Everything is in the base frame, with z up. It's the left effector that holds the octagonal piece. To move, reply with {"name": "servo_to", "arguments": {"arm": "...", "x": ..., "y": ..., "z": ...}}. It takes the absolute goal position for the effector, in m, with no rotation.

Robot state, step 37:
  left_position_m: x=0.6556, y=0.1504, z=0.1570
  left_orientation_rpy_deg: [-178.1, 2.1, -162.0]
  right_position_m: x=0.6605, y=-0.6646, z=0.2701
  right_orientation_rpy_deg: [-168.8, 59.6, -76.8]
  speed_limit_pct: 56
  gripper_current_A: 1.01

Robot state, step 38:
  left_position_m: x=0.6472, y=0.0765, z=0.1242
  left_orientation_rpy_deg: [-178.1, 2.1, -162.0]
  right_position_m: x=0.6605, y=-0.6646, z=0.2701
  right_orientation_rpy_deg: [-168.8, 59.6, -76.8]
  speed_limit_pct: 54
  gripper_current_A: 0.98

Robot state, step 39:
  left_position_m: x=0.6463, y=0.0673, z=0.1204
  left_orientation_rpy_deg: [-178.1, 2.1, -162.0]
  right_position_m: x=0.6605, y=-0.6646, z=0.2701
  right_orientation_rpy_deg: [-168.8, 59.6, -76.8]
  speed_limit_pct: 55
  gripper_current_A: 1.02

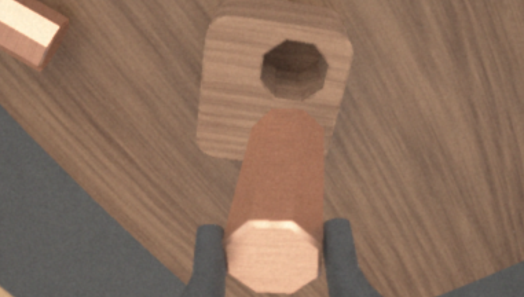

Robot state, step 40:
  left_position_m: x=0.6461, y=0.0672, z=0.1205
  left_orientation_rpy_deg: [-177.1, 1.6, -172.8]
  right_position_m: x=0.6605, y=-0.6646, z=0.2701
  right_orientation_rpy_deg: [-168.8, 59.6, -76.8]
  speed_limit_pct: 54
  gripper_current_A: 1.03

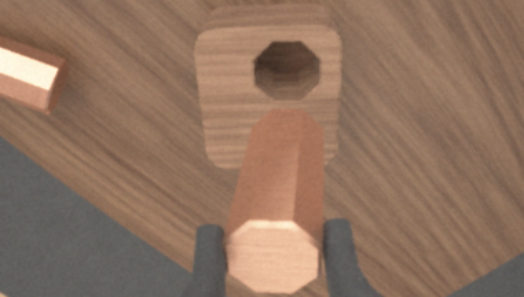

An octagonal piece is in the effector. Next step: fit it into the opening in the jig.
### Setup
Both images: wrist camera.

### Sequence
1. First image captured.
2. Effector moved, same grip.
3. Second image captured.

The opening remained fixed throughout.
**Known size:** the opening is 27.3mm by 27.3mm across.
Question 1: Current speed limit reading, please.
54%

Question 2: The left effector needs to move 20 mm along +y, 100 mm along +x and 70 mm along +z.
{"name": "servo_to", "arguments": {"arm": "left", "x": 0.7461, "y": 0.0872, "z": 0.1905}}
